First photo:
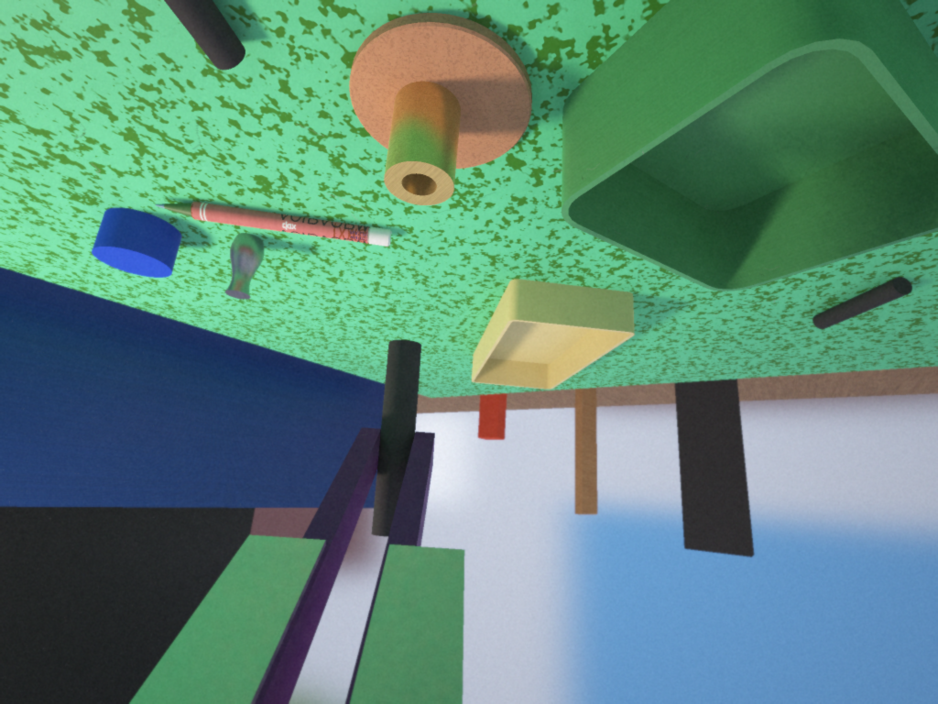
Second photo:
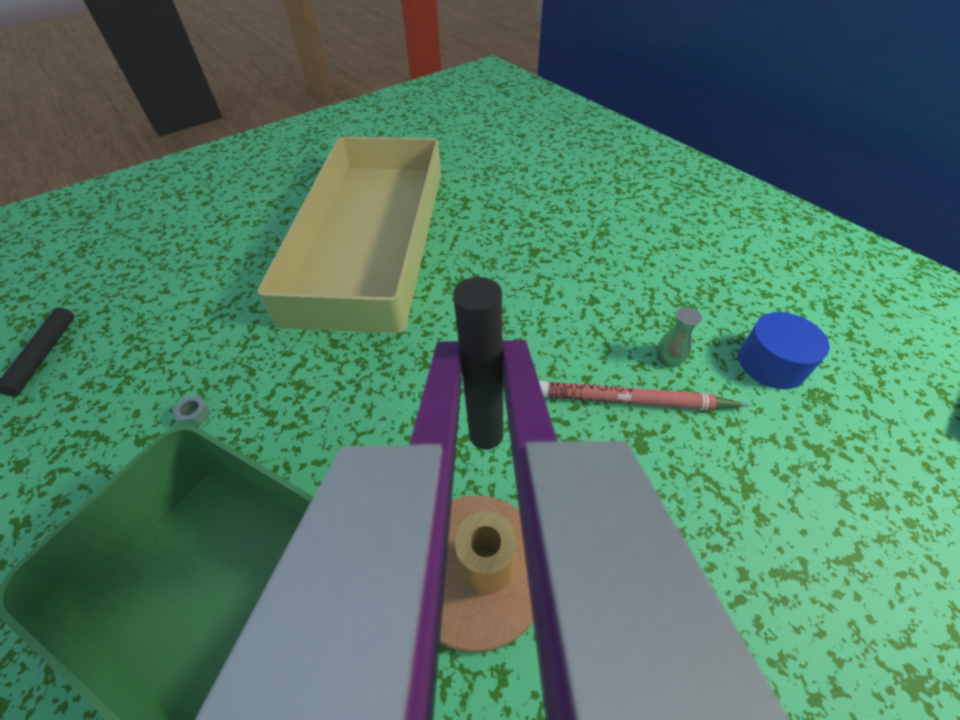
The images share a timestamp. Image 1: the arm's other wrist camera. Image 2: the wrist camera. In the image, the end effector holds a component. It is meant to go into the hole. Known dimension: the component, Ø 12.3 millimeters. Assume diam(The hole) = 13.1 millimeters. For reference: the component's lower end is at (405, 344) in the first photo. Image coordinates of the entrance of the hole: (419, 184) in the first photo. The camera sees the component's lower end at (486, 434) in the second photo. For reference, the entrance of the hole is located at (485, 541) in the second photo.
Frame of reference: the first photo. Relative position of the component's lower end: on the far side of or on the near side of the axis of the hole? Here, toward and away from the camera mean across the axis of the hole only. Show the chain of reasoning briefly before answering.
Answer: The first photo: leading end at (405, 344), hole at (419, 184)
The second photo: leading end at (486, 434), hole at (485, 541)
Let g be the gap along the axis, d the offset away from the first photo's camera, and s the offset to the right in the first photo
s ≈ 1.4 mm
In the first photo it looks 56.8 mm out along the axis: 0.82 g + 0.58 d = 56.8
In the second photo it looks 35.4 mm out along the axis: 0.31 g + 0.94 d + 0.12 s = 35.4
Solving: g = 55.8 mm, d = 19.1 mm
So: Far side

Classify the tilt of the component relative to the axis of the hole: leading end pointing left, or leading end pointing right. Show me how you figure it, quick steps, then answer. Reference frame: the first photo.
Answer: Leading end at (405, 344)
50 mm back along its center line: (394, 482)
If it were straight, that would be at (389, 482)
The difference has a component of 4.2 px right
At about 2.91 px/mm, that's 4.2 / 2.91 = 1.4 mm
Its back end leans asin(1.4 / 50) = 2° that way, so its leading end points left
So: Left

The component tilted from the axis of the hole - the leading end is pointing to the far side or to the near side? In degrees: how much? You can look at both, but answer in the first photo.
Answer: Near side, 1 deg
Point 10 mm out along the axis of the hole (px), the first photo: (416, 208)
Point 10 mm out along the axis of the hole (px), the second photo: (485, 533)
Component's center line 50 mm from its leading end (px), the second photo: (480, 339)
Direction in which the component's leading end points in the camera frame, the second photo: [0.04, 0.65, 0.76]
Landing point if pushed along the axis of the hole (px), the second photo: (487, 498)
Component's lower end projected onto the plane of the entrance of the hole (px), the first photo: (419, 213)

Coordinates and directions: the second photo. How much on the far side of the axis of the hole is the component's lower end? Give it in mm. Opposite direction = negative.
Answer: 18.9

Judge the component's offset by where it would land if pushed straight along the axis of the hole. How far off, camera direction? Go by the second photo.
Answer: 18.9 mm too far from the camera.

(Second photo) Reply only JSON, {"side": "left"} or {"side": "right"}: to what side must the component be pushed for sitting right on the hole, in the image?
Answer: {"side": "left"}

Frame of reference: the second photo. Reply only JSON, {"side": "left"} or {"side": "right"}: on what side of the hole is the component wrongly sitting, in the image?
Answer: {"side": "right"}
